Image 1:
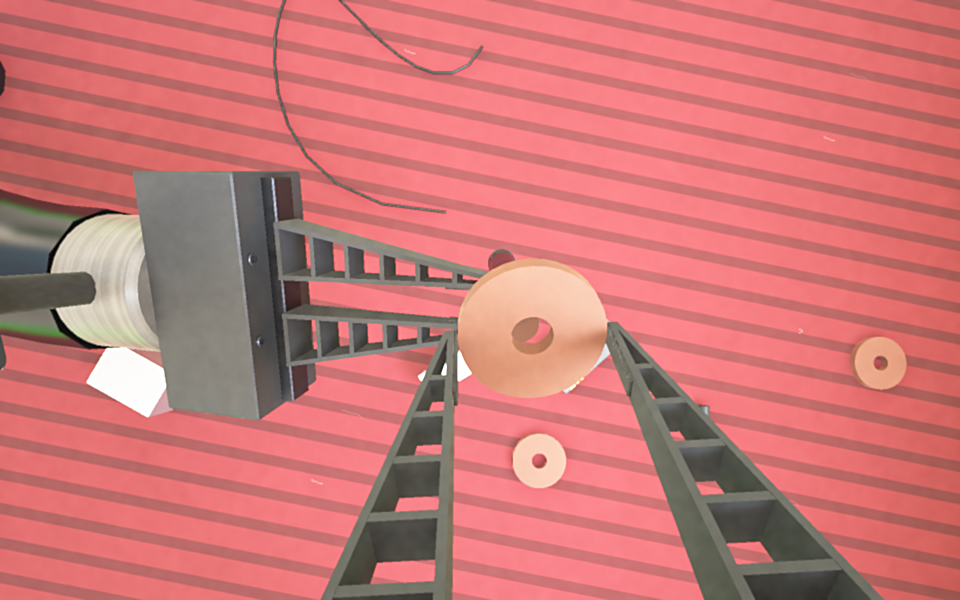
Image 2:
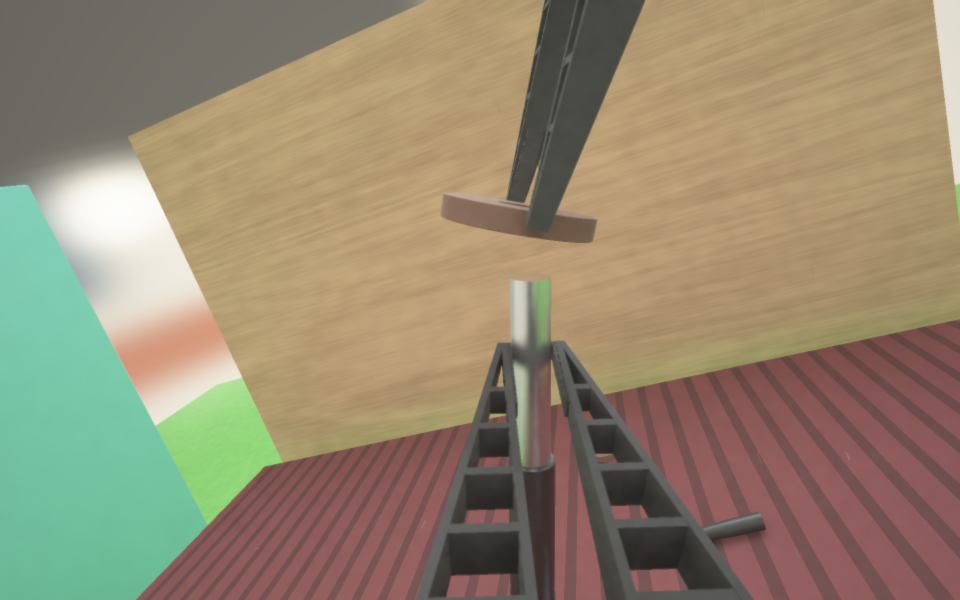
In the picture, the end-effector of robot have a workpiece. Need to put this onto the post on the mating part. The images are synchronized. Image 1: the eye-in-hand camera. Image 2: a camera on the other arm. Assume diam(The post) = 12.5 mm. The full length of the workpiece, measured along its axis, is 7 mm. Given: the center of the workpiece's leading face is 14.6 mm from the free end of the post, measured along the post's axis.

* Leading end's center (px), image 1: [530, 325]
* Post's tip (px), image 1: [521, 324]
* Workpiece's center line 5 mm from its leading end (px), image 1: [531, 333]
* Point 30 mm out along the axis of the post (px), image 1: [530, 354]
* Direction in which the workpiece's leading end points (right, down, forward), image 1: [-0.02, -0.42, 0.91]
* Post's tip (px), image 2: [530, 277]
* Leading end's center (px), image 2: [516, 227]
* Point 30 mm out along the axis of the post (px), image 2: [529, 173]
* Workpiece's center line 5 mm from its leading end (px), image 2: [519, 210]
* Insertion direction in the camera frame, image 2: [0.03, 0.97, 0.24]
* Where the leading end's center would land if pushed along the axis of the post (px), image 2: [516, 276]
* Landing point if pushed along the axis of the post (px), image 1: [525, 313]
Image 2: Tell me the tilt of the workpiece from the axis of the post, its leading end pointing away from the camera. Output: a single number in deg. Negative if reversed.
-1
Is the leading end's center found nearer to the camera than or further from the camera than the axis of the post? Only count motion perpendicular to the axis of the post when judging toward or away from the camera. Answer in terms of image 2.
Further
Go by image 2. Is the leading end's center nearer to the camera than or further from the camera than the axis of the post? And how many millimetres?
1.1 mm further
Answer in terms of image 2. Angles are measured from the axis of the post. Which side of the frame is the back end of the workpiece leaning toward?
Right
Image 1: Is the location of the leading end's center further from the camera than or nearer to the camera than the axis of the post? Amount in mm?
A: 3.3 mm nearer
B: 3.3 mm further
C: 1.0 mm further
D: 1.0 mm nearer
A
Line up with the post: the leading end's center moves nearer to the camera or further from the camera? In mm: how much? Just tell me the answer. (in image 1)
3.3 mm further
